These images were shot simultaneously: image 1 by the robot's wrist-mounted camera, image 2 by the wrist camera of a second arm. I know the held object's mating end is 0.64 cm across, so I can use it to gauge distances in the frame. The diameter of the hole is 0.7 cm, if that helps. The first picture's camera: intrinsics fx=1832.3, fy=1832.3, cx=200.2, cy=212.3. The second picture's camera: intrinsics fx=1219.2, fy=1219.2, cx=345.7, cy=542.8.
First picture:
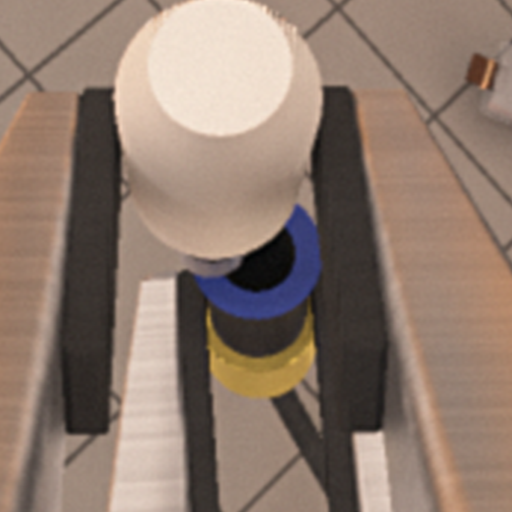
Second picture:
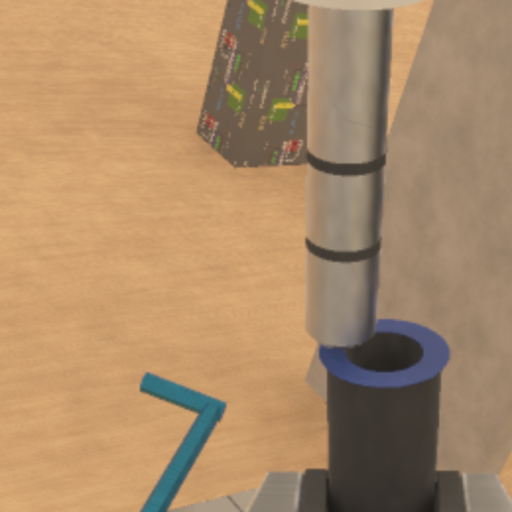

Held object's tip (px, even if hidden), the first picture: (211, 243)
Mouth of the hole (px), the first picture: (256, 253)
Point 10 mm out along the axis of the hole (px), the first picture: (255, 231)
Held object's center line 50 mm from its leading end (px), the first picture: (217, 105)
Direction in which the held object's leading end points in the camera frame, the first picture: [0.00, 0.19, 0.98]
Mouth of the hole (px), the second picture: (384, 352)
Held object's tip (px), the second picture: (340, 336)
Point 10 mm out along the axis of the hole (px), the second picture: (386, 248)
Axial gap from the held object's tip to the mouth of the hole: 1.0 mm
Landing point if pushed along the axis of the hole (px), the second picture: (340, 345)
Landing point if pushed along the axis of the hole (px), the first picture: (211, 245)
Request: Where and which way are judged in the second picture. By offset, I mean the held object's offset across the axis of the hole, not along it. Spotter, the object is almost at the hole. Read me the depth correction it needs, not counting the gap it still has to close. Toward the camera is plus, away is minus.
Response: +1.0 mm
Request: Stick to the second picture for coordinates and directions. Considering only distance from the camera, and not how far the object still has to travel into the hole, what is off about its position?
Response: It is too far from the camera
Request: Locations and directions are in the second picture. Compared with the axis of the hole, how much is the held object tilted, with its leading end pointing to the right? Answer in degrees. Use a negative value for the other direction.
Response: -2.1
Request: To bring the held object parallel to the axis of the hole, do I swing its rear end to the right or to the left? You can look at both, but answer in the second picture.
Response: Left
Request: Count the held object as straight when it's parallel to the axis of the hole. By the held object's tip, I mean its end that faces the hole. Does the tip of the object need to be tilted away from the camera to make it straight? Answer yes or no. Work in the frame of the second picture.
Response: no
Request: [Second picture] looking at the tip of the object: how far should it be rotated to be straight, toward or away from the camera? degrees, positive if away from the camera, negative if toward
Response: -1.5°
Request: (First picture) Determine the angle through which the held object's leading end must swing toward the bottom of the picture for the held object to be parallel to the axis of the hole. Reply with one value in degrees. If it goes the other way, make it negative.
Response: 1.4
